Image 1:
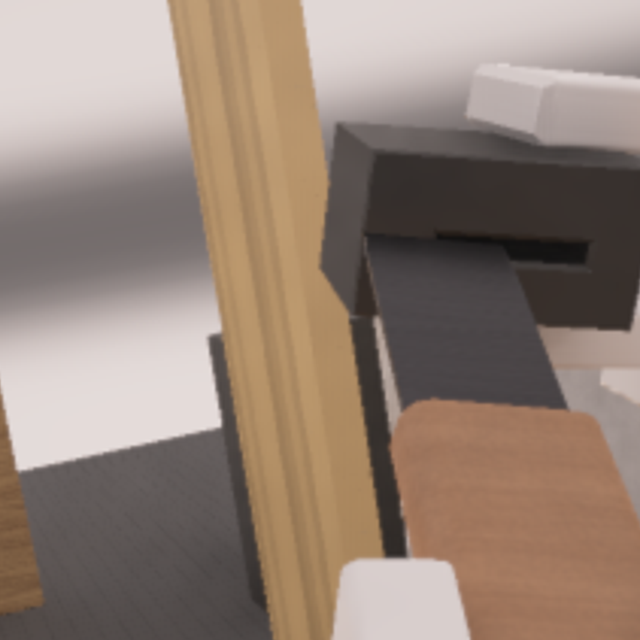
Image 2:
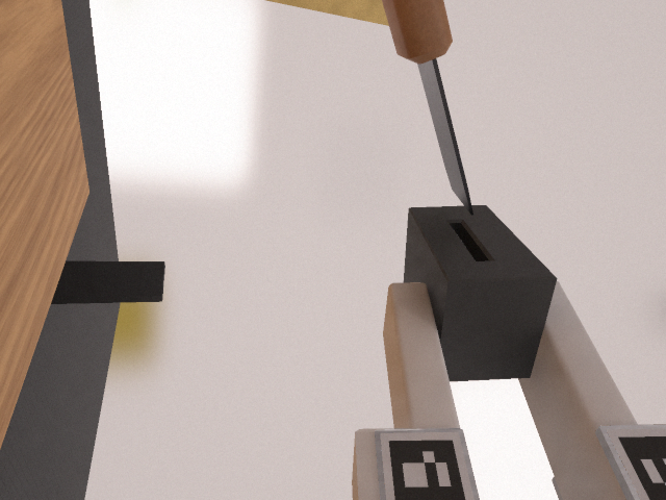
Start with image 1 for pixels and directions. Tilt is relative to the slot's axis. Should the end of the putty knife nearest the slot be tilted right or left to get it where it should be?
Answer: left
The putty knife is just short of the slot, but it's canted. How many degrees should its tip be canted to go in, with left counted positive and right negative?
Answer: +2°
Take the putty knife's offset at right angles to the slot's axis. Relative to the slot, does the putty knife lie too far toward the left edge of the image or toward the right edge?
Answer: It lies too far toward the left edge.
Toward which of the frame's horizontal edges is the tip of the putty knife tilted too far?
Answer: Toward the top edge
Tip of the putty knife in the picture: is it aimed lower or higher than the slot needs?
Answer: higher
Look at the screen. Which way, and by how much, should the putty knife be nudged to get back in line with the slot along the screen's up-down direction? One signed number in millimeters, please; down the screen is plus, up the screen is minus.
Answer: +2.9 mm
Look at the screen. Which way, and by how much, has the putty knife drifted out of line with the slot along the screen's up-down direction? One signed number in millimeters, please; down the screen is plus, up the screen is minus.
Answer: -2.9 mm
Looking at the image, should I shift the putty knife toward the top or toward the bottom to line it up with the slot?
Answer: Shift it toward the bottom of the image.
